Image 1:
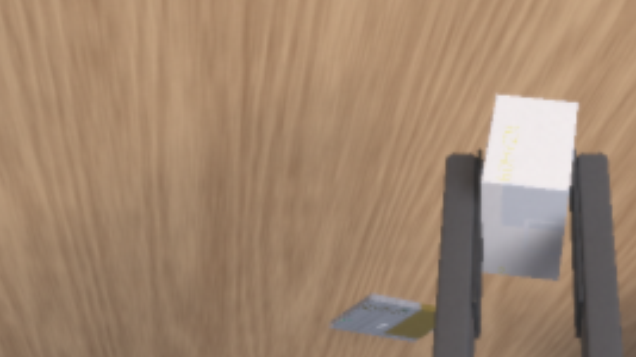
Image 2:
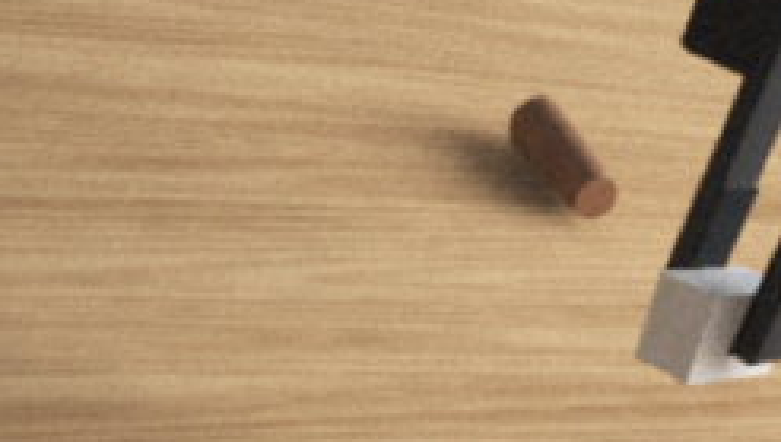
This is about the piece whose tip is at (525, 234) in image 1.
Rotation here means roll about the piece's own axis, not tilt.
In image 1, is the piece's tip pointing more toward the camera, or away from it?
Away

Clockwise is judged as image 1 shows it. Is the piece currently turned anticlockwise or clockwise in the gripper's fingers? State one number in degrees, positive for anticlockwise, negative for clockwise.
-6

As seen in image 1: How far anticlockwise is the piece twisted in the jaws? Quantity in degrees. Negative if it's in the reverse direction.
-6
